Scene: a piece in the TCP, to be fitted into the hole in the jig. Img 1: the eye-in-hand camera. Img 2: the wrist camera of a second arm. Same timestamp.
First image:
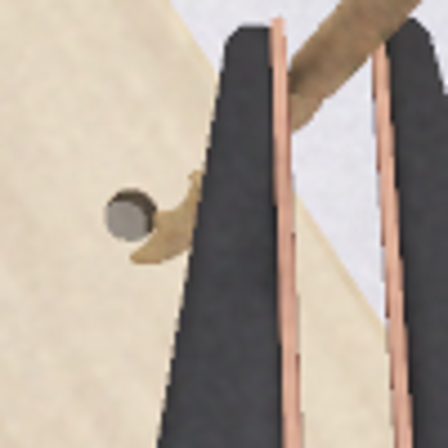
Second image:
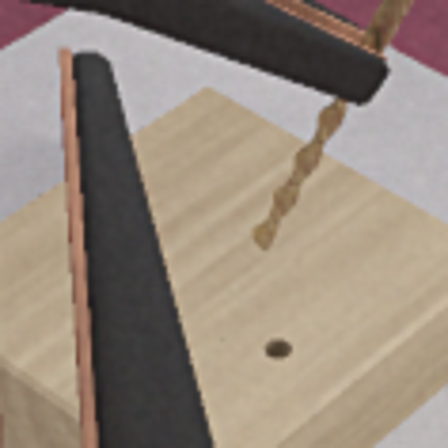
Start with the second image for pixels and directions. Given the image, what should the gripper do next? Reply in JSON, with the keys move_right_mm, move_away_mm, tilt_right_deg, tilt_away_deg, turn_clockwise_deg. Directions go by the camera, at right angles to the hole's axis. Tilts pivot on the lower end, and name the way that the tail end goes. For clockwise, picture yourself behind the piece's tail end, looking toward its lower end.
{"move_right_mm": 3.2, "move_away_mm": 1.4, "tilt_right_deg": -18, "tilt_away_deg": 8, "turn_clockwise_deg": 0}
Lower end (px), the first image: (151, 252)
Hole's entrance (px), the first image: (130, 215)
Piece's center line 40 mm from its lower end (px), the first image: (358, 26)
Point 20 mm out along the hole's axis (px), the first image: (145, 199)
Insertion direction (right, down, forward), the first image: [-0.23, 0.06, 0.97]
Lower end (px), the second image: (259, 241)
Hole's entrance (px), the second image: (277, 348)
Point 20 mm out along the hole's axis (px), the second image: (284, 239)
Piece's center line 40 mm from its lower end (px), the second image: (376, 38)
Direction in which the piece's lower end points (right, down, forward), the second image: [-0.35, 0.62, 0.70]
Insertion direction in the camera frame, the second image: [-0.04, 0.76, 0.65]
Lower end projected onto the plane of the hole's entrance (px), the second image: (253, 354)
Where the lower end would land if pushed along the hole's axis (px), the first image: (136, 263)

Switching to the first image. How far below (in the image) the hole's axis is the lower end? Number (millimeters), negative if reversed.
3.5
